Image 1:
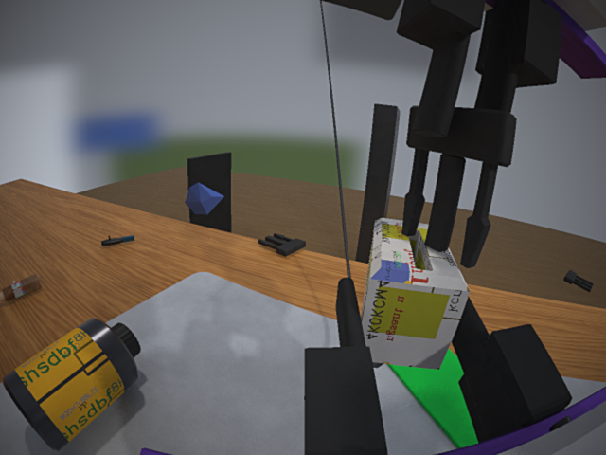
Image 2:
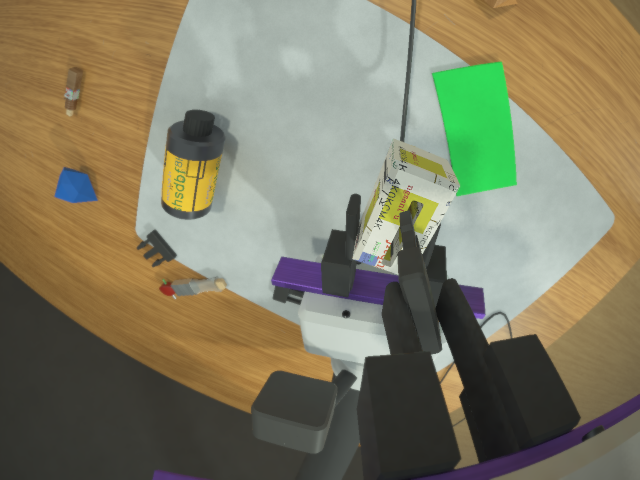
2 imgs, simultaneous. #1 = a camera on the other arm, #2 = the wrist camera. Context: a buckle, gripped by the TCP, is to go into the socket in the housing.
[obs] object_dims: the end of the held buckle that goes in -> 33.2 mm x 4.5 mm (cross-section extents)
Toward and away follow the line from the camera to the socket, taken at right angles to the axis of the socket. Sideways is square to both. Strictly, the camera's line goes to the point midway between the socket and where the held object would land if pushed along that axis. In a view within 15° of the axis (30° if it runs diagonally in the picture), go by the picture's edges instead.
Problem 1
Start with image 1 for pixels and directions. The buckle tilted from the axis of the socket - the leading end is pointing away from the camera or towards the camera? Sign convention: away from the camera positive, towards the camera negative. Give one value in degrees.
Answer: -2
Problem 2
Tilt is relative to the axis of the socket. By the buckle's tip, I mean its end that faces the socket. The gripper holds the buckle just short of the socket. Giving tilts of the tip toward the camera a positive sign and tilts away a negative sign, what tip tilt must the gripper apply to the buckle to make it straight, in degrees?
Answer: -2°
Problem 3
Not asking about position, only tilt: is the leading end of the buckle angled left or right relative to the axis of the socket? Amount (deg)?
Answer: left, 1°
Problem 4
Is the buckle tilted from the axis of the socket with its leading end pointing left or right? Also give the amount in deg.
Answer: left, 1°
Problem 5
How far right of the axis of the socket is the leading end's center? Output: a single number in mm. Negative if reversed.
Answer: 5.9
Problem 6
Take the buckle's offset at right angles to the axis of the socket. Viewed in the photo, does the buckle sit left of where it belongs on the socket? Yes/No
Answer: No
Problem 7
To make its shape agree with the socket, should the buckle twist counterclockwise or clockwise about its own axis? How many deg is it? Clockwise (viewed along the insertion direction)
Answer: clockwise, 39°
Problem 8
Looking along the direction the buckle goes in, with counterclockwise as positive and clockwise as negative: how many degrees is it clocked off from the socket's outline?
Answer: 39°
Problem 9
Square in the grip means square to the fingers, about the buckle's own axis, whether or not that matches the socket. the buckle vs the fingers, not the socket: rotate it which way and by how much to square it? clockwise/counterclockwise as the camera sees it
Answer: clockwise, 22°
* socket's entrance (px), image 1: (418, 246)
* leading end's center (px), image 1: (435, 248)
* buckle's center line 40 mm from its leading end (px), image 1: (457, 121)
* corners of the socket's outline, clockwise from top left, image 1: (406, 228), (419, 230), (433, 271), (415, 269)
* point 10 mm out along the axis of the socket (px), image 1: (423, 216)
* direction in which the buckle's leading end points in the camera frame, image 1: [-0.08, 0.95, 0.32]
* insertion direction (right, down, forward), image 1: [-0.05, 0.94, 0.34]
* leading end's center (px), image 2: (413, 242)
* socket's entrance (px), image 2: (401, 235)
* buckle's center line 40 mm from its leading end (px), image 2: (422, 312)
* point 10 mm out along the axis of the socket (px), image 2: (401, 250)
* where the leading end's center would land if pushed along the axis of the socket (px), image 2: (413, 241)
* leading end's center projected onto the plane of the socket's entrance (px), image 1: (435, 249)
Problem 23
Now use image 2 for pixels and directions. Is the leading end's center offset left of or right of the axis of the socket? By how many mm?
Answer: right, 4.9 mm
